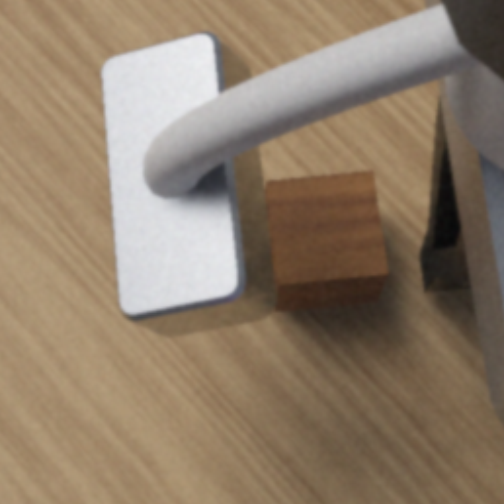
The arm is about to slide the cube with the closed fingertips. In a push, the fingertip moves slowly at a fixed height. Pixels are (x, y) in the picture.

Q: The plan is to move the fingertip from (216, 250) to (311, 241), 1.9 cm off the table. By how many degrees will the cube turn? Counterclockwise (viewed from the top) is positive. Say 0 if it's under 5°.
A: 0
